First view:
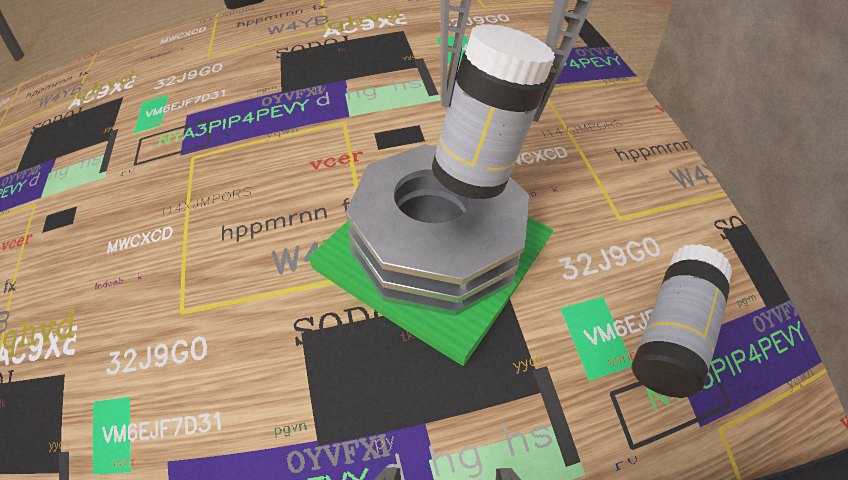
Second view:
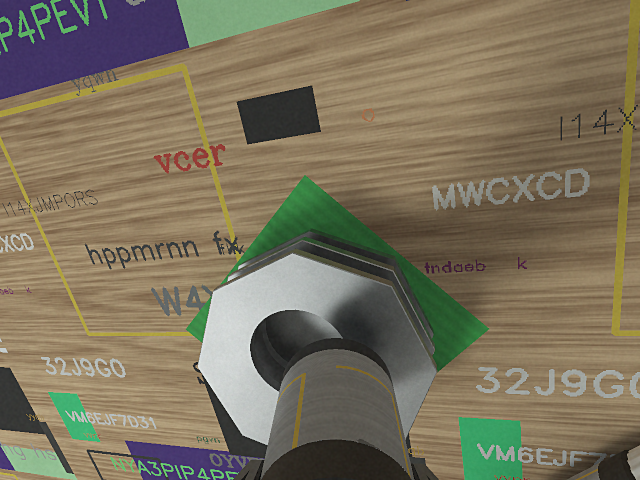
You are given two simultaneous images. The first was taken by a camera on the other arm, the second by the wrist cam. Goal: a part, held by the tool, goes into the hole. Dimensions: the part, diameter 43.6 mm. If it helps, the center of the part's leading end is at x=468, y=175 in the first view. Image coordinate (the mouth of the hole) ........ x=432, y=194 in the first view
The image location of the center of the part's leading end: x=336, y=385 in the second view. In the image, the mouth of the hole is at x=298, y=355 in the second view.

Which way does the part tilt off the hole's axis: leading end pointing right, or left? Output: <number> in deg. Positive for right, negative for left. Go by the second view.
-8
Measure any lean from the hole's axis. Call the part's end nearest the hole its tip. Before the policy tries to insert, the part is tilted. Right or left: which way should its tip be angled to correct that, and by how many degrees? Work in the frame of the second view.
Right, 8 degrees
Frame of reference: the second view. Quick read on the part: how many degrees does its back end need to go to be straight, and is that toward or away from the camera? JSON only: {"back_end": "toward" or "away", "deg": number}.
{"back_end": "away", "deg": 6}
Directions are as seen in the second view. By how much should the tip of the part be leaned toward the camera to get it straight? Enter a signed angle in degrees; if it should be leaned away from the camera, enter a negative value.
6°
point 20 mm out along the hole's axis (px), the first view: x=434, y=169
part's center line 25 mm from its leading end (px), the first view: x=480, y=140
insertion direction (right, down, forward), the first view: [-0.05, 0.65, 0.76]
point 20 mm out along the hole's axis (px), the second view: x=286, y=383
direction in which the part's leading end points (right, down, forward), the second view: [0.05, -0.26, 0.96]
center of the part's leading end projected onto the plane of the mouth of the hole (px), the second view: x=342, y=362
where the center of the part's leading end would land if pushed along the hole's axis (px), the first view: x=465, y=195
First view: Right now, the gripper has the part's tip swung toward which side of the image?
Left
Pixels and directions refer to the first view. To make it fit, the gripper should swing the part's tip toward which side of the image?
Right
